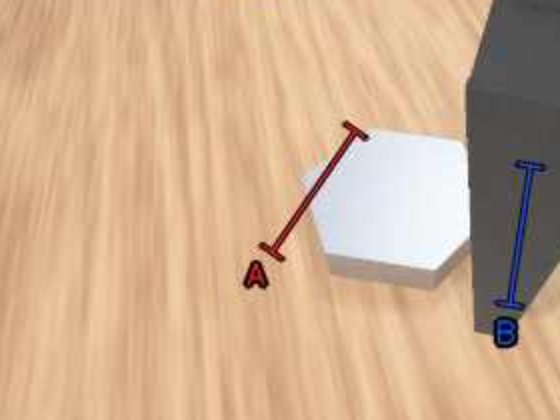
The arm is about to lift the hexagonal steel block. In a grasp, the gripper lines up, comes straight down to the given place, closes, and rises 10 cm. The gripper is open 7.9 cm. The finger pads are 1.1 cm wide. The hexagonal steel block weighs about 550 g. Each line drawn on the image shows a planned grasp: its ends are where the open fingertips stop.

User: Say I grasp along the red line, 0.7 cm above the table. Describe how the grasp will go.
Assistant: It slips out as the fingers close.
